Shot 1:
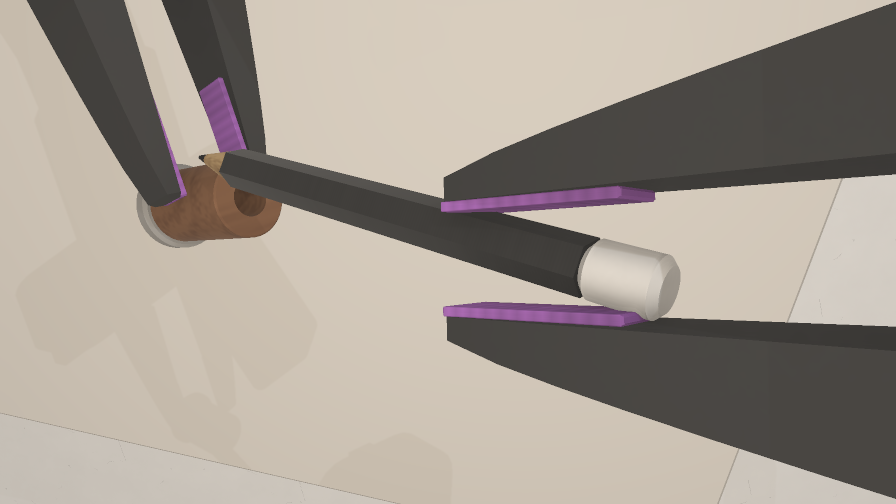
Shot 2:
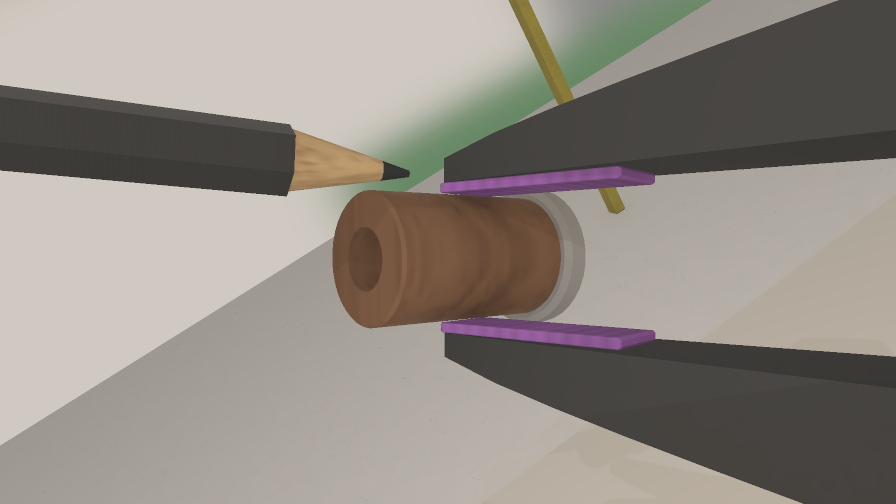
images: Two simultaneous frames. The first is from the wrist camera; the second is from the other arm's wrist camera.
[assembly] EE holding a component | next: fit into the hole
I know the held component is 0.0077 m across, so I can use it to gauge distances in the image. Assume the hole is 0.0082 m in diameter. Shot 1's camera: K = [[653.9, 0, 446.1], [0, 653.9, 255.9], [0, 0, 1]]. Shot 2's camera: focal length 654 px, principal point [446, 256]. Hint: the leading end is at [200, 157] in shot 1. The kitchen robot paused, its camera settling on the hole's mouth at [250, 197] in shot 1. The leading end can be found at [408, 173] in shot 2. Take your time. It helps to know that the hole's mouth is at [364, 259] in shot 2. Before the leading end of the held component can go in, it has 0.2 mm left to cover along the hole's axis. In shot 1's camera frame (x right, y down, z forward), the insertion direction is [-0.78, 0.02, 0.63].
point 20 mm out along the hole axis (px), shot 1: [309, 190]
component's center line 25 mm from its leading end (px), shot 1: [272, 177]
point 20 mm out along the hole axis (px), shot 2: [203, 262]
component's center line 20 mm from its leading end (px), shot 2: [223, 152]
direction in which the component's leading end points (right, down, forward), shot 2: [0.91, 0.05, 0.41]
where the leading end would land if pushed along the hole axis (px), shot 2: [410, 174]
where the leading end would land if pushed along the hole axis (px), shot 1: [199, 157]
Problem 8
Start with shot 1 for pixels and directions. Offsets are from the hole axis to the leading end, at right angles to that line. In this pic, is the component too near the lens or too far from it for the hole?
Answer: Too near
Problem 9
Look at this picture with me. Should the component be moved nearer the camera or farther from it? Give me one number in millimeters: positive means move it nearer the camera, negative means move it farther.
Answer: -10.0 mm
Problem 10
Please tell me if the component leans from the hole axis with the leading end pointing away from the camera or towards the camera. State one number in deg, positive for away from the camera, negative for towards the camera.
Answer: +4
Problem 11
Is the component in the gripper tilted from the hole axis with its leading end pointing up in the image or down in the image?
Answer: up
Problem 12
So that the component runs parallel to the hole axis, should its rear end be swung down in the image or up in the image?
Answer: up
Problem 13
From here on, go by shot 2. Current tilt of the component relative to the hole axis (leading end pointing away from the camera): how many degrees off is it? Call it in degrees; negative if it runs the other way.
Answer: -15
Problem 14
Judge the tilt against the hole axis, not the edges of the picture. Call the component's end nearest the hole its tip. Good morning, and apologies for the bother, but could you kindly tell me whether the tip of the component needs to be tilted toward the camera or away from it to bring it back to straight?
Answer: Away
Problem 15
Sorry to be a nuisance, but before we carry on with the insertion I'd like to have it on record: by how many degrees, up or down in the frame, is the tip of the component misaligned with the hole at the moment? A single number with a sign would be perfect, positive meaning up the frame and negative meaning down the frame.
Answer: -3°
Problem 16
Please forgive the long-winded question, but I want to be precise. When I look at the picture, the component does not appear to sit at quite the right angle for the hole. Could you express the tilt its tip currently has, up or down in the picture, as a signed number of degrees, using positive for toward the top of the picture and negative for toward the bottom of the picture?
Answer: -3°
